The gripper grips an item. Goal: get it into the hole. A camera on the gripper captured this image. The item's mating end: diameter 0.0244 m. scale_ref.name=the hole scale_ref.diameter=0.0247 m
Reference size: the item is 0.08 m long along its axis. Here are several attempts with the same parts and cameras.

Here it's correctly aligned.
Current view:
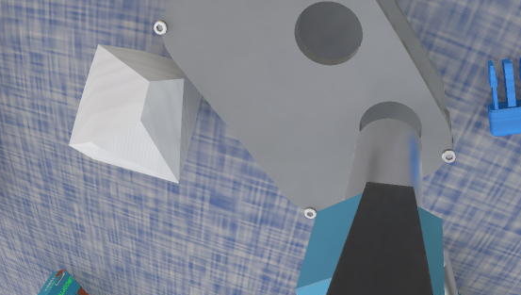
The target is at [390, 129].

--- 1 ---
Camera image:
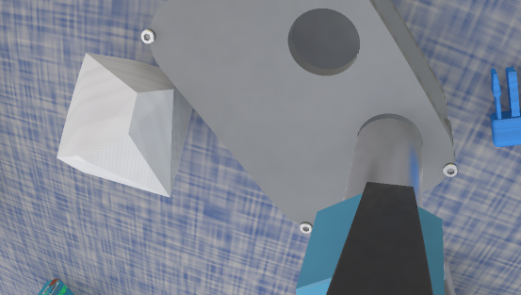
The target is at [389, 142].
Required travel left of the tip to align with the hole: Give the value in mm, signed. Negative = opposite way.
0
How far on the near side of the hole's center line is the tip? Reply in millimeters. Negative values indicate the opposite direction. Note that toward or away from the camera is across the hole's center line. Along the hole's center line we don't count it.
0
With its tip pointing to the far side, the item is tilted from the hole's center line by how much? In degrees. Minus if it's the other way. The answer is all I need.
0.0
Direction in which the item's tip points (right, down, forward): [0.16, -0.66, 0.73]
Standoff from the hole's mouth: 2 mm

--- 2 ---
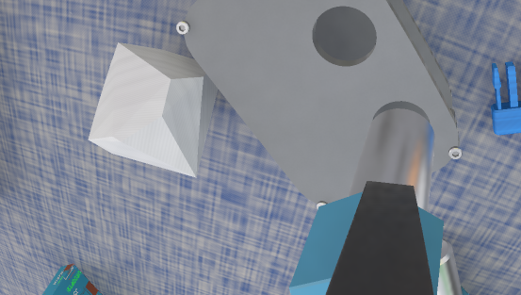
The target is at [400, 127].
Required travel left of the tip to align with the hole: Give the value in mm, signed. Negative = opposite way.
1
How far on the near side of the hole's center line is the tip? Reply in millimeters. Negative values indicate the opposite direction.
9
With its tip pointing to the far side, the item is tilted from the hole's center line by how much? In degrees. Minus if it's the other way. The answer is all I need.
-4.2
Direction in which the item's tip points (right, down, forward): [0.23, -0.70, 0.67]
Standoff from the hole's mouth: 22 mm

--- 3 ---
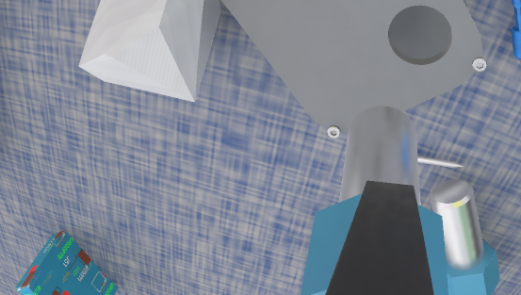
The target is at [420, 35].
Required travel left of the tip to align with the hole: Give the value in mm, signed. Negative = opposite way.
-13
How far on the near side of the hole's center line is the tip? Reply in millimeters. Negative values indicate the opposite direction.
-28
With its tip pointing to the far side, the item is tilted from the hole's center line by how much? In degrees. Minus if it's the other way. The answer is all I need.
-4.0
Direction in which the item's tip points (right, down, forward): [0.10, -0.72, 0.68]
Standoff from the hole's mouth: 27 mm

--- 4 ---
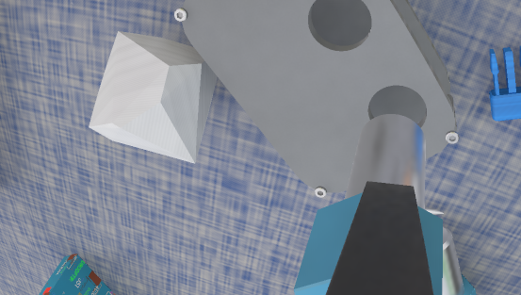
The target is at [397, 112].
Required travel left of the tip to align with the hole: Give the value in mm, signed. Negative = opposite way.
-1
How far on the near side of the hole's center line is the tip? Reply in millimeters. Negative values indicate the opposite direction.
2
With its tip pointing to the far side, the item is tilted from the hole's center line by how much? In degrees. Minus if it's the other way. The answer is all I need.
-1.0
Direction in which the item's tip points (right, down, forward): [0.18, -0.68, 0.71]
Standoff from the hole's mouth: 26 mm
